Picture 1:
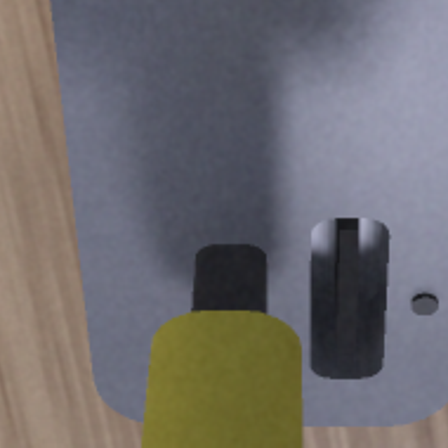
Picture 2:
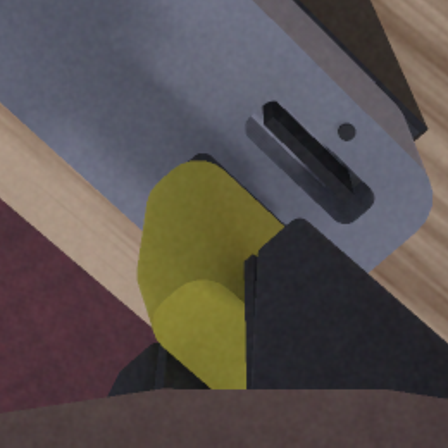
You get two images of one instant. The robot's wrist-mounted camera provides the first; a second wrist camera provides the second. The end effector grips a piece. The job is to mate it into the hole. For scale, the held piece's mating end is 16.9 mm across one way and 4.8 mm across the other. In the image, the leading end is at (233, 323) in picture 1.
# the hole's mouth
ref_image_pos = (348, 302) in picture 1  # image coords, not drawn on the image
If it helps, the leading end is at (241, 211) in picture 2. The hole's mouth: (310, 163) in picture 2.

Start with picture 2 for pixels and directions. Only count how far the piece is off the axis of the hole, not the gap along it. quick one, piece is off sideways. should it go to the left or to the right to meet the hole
to the right
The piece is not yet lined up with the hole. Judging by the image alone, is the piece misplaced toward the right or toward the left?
Toward the left
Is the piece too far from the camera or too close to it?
Too far from the camera, by 3 mm.
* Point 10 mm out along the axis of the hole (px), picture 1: (353, 429)
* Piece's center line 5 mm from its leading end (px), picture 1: (230, 388)
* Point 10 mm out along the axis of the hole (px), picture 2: (317, 207)
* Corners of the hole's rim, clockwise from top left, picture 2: (237, 127), (274, 94), (380, 198), (344, 229)
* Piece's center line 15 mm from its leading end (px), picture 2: (244, 291)
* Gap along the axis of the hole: 4 mm
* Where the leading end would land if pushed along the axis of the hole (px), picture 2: (240, 194)
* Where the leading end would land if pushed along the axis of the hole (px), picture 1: (235, 277)
